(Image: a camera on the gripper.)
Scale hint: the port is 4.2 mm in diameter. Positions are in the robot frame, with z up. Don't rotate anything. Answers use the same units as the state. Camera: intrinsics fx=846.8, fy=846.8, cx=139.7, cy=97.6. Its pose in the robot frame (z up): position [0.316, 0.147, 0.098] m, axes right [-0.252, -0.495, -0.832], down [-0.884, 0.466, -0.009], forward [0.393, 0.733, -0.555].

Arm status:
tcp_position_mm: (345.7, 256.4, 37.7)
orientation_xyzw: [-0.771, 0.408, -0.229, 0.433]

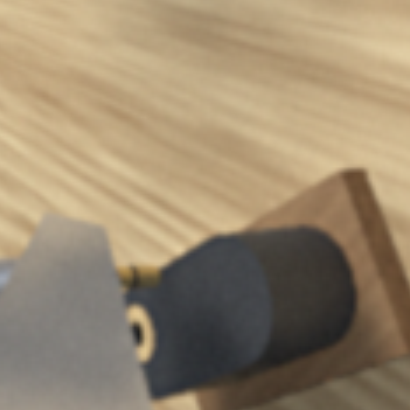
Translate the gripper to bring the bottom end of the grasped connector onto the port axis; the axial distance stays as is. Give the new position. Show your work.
Now at (345.7, 256.4, 37.7)
Move by (-6.5, 9.8, 0.0)
x: 345.7 - 6.5 = 339.2
y: 256.4 + 9.8 = 266.2
z: 37.7 + 0.0 = 37.7
Final answer: (339.2, 266.2, 37.7)

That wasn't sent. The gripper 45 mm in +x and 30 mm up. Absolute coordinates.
(390.7, 256.4, 67.7)

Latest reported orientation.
[-0.771, 0.408, -0.229, 0.433]
